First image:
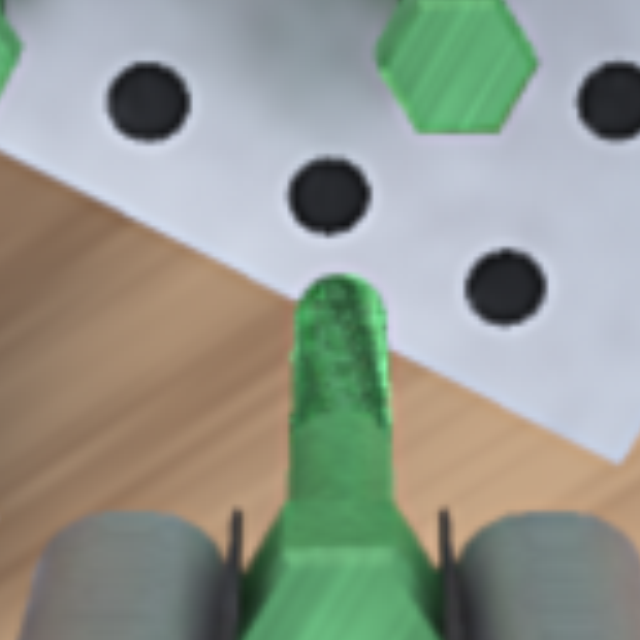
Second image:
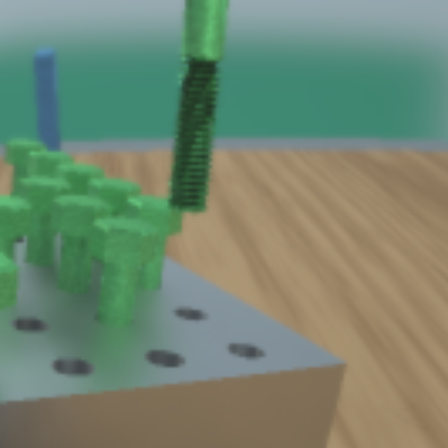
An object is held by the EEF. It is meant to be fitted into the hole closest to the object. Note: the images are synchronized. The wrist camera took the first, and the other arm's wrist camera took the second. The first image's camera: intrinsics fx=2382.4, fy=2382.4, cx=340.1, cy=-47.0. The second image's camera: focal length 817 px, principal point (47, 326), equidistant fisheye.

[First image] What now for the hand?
Swing the object's tail end 2° to the right, pivoting on its tip. Then guide it straight in.
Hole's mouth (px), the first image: (329, 196)
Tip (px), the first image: (340, 314)
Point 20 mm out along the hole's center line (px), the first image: (336, 269)
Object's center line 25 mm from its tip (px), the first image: (340, 439)
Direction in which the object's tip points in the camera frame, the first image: [0.00, -0.23, 0.97]
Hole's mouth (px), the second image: (164, 358)
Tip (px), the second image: (186, 208)
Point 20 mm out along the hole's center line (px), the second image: (178, 261)
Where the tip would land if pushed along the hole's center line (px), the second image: (164, 358)
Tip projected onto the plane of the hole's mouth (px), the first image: (329, 196)
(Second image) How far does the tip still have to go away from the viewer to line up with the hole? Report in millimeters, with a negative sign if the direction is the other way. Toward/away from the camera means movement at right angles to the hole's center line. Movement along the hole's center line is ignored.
0.0
